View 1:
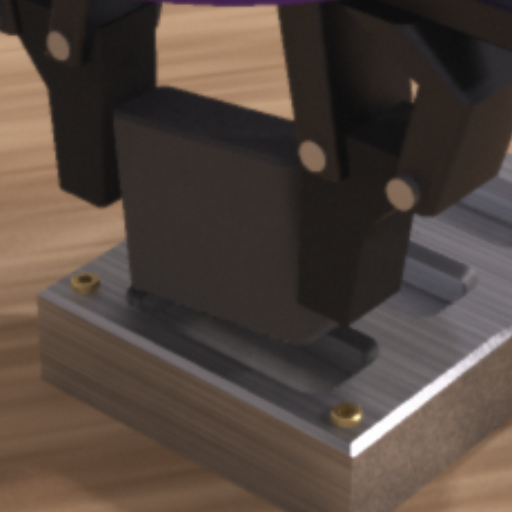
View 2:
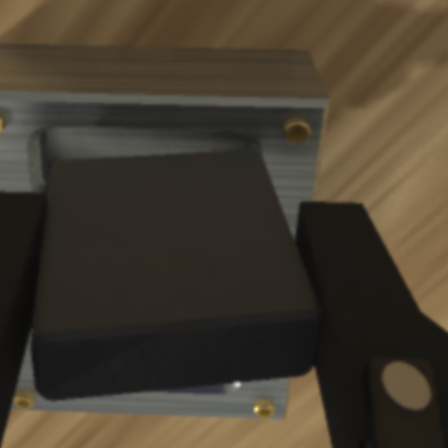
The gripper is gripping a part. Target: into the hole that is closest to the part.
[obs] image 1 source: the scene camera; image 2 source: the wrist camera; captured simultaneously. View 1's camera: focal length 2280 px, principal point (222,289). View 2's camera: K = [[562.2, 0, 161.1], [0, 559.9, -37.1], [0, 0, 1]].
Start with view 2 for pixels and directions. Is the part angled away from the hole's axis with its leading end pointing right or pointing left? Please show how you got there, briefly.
Leading end at (157,180)
30 mm back along its center line: (179,355)
If it were straight, that would be at (149,351)
The difference has a component of 30.2 px right
At about 8.0 px/mm, that's 30.2 / 8.0 = 3.8 mm
Its back end leans asin(3.8 / 30) = 7° that way, so its leading end points left
Final answer: left
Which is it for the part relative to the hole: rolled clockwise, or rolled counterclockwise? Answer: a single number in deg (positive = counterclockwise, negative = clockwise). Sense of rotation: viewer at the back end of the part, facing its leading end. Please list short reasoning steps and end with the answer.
Across its leading end, its midline runs from (56,186) to (255,173)
Matched to the hole, that would run from (56,186) to (255,173)
So it's rolled about 0°
Final answer: 0
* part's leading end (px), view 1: (238,302)
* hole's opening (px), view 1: (250,321)
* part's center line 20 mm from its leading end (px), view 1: (228,185)
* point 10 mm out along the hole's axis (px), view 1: (250,267)
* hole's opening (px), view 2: (144,169)
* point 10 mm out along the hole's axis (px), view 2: (140,212)
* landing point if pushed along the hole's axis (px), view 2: (158,170)
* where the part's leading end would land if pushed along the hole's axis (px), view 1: (238,315)
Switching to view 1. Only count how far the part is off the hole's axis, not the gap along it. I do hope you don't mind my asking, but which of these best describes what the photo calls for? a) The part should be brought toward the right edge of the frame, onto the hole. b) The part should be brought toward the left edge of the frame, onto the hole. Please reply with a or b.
a
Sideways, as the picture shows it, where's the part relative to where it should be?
Too far left
